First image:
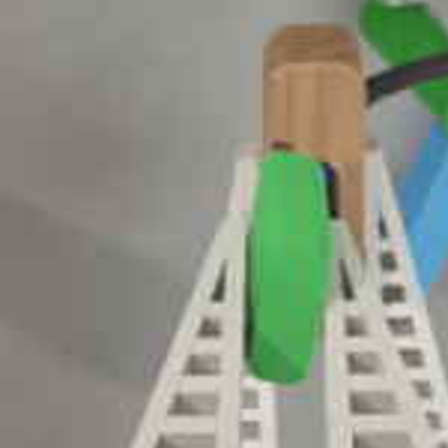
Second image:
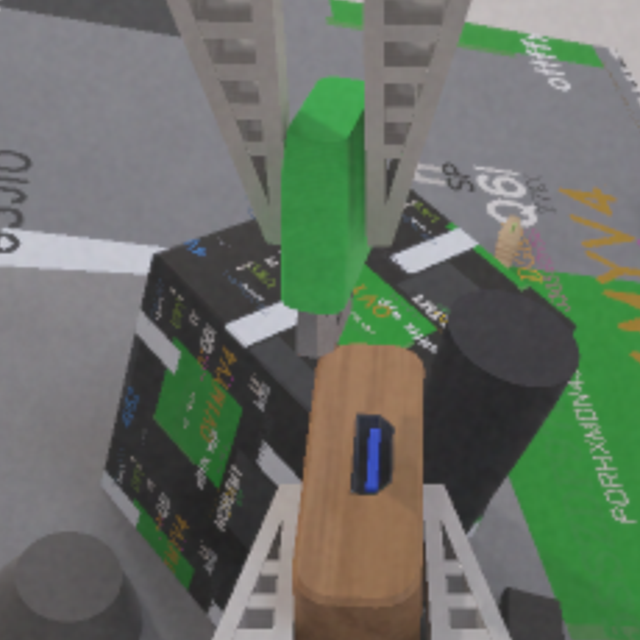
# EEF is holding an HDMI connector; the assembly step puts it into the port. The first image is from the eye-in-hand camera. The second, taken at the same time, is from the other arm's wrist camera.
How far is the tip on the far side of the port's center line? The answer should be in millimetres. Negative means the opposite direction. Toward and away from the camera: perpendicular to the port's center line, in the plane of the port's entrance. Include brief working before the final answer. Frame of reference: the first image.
The first image: tip at (278, 186), port at (321, 204)
The second image: tip at (327, 327), port at (373, 453)
Let g be the gap along the axis, d the offset away from the first image's camera, and s the offset to the right in the first image
s ≈ -6.3 mm
In the first image it looks -2.8 mm out along the axis: 0.5 g + 0.87 d + 0.03 s = -2.8
In the second image it looks 16.4 mm out along the axis: 0.72 g - 0.7 d - 0.01 s = 16.4
Solving: g = 12.7 mm, d = -10.3 mm
Final answer: -10.3

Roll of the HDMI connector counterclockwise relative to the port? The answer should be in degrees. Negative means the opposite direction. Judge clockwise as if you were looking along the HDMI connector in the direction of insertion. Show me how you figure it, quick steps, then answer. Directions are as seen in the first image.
Across its tip, its midline runs from (263, 184) to (294, 188)
Matched to the port, that would run from (262, 186) to (294, 185)
So it's rolled about 11° clockwise
Final answer: -11

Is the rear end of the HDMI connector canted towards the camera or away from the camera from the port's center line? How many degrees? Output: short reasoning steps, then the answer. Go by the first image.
If it were straight, the HDMI connector would be seen about 29° from end-on
It's seen about 28° from end-on
Its rear end leans 29 - 28 = 1° towards the camera, so its tip points away from the camera
Final answer: 1 degree towards

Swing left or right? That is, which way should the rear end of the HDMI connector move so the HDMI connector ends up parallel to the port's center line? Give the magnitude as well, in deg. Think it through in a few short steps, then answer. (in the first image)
Tip at (278, 186)
30 mm back along its center line: (287, 305)
If it were straight, that would be at (278, 311)
The difference has a component of 8.9 px right
At about 8.3 px/mm, that's 8.9 / 8.3 = 1.1 mm
Its rear end leans asin(1.1 / 30) = 2° that way, so its tip points left
Final answer: 2 degrees left

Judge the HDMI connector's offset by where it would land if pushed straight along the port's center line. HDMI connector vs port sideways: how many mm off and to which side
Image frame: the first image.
6.3 mm, left

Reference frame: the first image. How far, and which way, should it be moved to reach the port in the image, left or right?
6.3 mm right
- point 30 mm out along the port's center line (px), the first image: (329, 320)
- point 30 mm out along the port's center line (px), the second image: (373, 268)
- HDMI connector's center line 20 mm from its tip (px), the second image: (330, 200)
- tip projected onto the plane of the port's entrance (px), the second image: (329, 399)
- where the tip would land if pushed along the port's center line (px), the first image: (278, 144)
